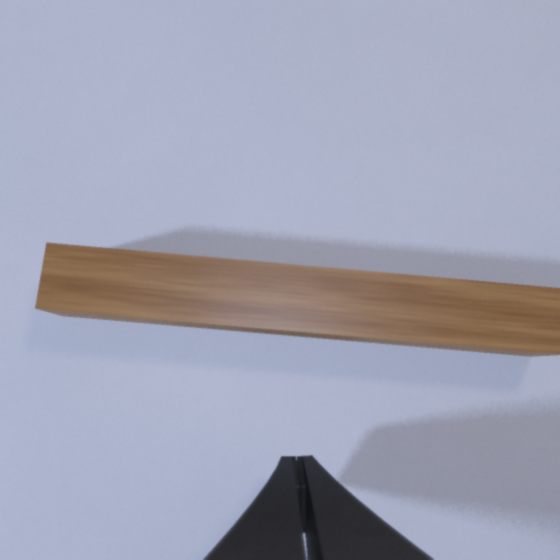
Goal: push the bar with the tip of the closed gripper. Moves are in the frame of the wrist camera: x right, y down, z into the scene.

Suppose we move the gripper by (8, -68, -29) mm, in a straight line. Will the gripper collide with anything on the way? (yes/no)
no

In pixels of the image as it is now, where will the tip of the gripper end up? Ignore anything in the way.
(330, 266)

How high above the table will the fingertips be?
54 mm

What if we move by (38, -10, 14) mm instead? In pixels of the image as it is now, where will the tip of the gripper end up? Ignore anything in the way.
(403, 433)

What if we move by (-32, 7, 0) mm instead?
(198, 499)
